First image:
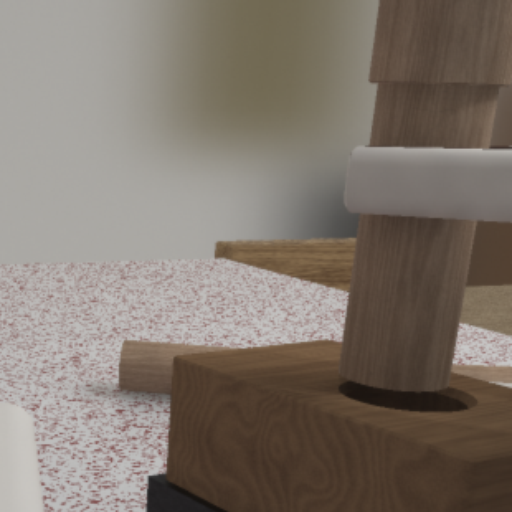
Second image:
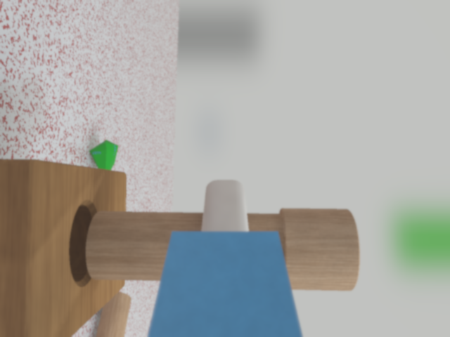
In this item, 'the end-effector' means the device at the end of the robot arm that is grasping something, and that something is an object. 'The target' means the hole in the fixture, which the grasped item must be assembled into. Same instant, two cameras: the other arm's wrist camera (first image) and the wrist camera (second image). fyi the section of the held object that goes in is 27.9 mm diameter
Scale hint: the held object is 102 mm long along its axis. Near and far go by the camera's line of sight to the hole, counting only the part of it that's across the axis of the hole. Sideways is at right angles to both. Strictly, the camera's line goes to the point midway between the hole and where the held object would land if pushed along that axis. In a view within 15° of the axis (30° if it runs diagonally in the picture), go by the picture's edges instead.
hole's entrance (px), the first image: [406, 394]
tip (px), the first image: [392, 377]
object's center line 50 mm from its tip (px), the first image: [421, 188]
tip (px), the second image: [98, 244]
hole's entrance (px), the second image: [86, 242]
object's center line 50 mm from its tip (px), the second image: [219, 246]
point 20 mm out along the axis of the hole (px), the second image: [136, 242]
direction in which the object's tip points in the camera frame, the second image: [-1.00, -0.01, 0.04]
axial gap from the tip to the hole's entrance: 2.9 mm
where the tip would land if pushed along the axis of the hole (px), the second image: [91, 244]
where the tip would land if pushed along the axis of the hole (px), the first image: [391, 387]
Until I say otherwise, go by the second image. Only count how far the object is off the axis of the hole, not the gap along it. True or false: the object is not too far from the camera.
False
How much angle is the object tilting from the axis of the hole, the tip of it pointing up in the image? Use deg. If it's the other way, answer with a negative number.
0.8
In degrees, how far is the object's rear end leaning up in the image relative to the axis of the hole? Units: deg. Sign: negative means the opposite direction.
-0.8
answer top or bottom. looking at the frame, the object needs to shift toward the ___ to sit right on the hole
top
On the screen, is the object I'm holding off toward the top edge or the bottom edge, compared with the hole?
bottom
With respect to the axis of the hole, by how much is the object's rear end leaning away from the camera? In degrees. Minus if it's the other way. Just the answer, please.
-1.9
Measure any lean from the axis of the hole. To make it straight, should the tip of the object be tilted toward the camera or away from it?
The tip should be tilted 1.9° toward the camera.
